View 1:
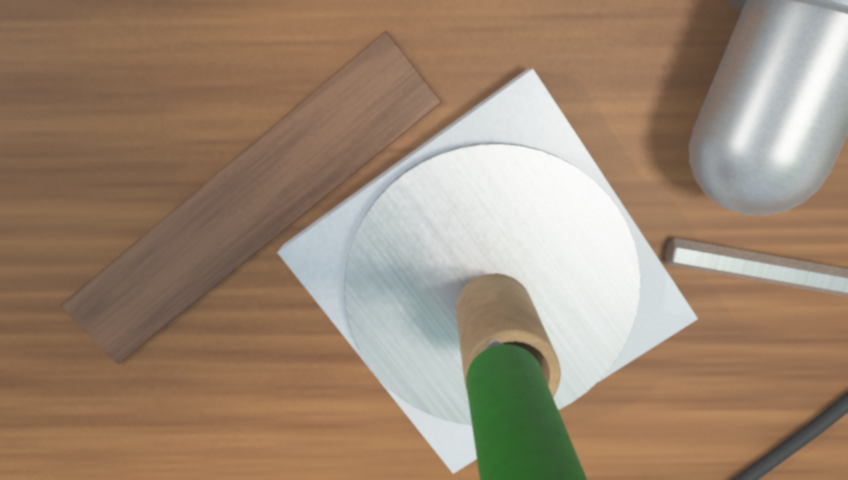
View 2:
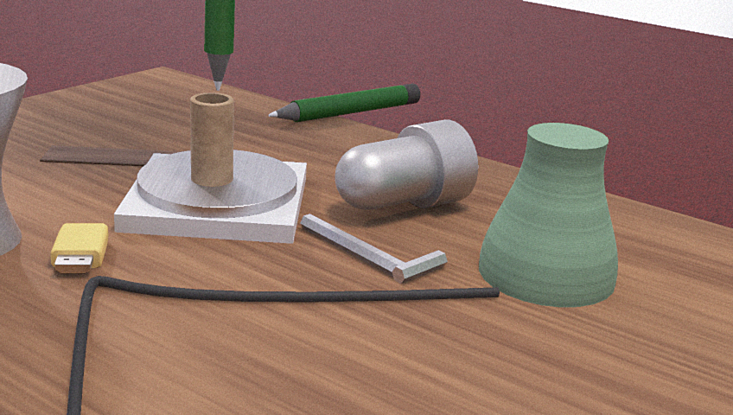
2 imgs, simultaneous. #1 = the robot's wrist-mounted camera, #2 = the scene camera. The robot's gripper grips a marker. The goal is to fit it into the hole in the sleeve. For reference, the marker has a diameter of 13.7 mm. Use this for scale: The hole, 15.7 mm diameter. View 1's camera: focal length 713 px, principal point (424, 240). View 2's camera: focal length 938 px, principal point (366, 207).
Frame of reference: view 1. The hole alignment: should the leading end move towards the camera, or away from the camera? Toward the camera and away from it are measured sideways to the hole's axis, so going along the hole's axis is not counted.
away
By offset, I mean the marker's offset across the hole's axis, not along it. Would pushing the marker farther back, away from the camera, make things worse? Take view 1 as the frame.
No
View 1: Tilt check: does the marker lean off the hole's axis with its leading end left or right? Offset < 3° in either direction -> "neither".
neither
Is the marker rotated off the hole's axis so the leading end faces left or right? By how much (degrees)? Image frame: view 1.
left, 0.6°
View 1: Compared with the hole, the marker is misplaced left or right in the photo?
Left
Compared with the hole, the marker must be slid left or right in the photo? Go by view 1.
Right
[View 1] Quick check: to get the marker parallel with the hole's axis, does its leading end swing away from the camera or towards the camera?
towards
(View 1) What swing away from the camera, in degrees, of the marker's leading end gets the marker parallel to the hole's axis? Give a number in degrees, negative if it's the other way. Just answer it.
-1.7
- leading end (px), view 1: (493, 342)
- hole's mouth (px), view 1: (512, 376)
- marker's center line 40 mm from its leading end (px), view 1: (520, 438)
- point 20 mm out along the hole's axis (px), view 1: (525, 423)
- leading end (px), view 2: (217, 90)
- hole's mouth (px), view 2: (212, 98)
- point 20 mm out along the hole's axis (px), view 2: (212, 56)
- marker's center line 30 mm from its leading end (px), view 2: (219, 27)
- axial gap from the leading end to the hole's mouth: 2 mm
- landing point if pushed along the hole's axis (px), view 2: (217, 93)
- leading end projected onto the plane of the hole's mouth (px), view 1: (493, 339)
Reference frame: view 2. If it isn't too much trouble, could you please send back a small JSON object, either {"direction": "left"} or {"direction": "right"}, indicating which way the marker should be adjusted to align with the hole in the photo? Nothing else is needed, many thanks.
{"direction": "left"}
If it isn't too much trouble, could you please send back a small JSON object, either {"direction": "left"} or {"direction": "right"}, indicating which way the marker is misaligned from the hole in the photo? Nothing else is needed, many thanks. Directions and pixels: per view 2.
{"direction": "right"}
